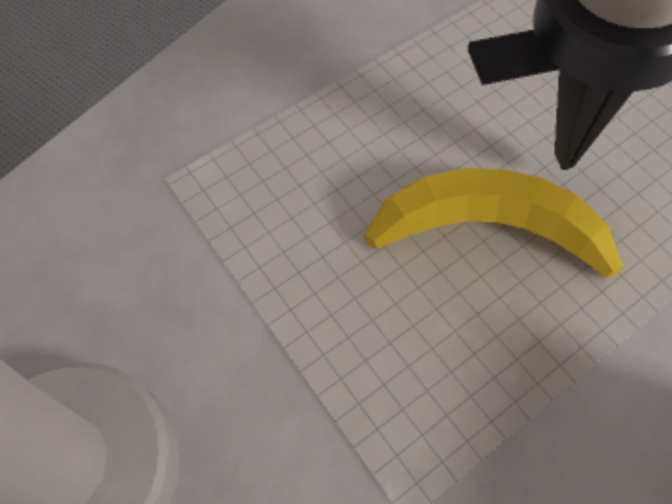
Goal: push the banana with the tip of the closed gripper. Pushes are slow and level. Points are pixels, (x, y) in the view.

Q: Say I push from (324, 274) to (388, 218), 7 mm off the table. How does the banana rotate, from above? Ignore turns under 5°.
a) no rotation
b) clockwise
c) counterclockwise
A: b
